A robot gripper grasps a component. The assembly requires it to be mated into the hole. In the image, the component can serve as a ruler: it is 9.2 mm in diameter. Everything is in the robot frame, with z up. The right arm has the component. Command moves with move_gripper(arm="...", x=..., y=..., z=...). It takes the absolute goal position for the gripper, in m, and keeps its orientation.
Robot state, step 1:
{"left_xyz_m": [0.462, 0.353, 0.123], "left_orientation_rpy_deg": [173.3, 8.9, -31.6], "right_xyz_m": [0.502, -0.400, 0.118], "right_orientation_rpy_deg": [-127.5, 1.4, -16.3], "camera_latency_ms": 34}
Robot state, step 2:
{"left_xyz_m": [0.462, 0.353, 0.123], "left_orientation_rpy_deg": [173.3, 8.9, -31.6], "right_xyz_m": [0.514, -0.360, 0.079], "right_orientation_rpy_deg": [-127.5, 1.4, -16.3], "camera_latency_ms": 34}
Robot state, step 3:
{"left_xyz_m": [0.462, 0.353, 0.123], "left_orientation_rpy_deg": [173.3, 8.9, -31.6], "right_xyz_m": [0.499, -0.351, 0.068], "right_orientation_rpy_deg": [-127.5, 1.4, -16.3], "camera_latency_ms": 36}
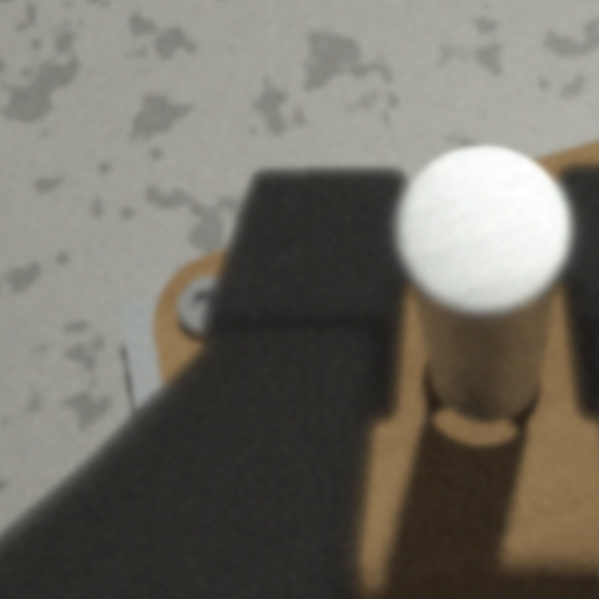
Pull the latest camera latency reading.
36 ms
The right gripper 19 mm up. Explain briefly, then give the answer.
Now at [0.499, -0.351, 0.068]
Move by [0.000, 0.000, 0.019]
x: 0.499 + 0.000 = 0.499
y: -0.351 + 0.000 = -0.351
z: 0.068 + 0.019 = 0.087
Final answer: move_gripper(arm="right", x=0.499, y=-0.351, z=0.087)
